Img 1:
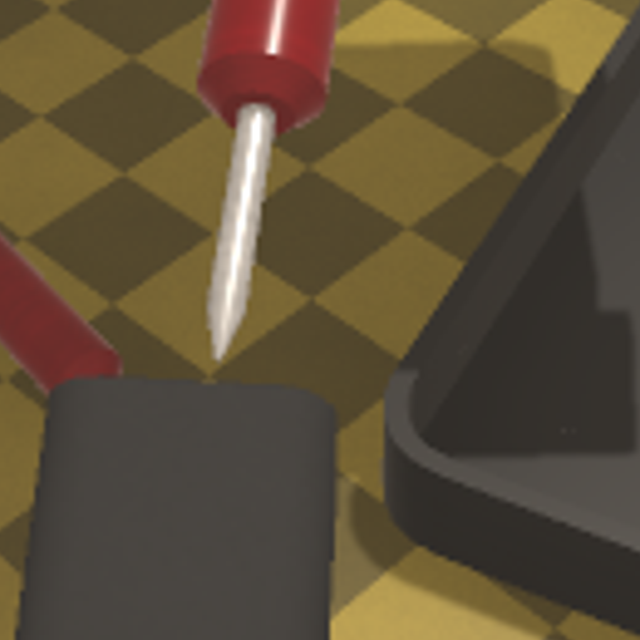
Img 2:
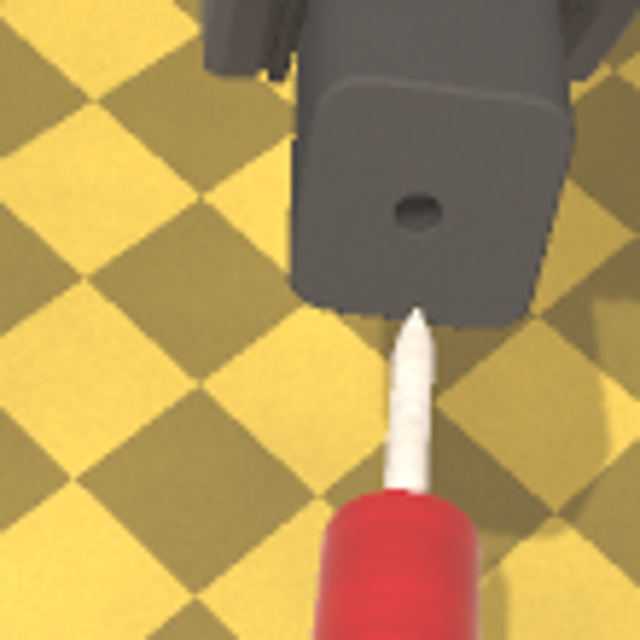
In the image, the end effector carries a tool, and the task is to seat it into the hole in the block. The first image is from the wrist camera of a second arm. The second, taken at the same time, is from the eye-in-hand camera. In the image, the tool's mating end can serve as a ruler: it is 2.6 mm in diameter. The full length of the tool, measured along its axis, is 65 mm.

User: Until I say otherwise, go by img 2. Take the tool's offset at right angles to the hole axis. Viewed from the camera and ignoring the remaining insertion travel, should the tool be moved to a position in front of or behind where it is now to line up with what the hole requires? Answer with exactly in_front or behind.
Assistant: in_front

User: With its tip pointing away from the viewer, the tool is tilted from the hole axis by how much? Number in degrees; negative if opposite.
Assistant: 0

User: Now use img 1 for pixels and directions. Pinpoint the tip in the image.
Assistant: (217, 359)

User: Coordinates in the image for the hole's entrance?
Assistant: (207, 454)

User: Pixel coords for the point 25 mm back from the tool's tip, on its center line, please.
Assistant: (266, 59)

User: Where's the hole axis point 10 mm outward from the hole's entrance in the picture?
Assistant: (220, 317)

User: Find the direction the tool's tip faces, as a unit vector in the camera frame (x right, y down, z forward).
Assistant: [-0.17, 0.87, -0.47]

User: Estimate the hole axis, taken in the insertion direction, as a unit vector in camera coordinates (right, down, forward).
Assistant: [-0.11, 0.88, -0.47]

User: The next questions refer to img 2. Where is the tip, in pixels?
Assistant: (416, 310)

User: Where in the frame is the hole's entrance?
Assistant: (418, 215)

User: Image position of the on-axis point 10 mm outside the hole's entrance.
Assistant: (421, 308)

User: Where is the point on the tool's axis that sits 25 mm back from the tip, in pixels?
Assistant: (398, 583)

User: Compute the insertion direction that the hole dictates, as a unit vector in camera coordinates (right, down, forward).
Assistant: [0.02, -0.63, 0.78]

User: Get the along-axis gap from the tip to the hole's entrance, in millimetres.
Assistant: 7.9 mm

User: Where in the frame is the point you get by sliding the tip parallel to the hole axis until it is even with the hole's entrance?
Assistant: (414, 237)

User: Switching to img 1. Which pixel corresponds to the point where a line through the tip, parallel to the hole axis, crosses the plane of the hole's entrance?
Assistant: (207, 467)
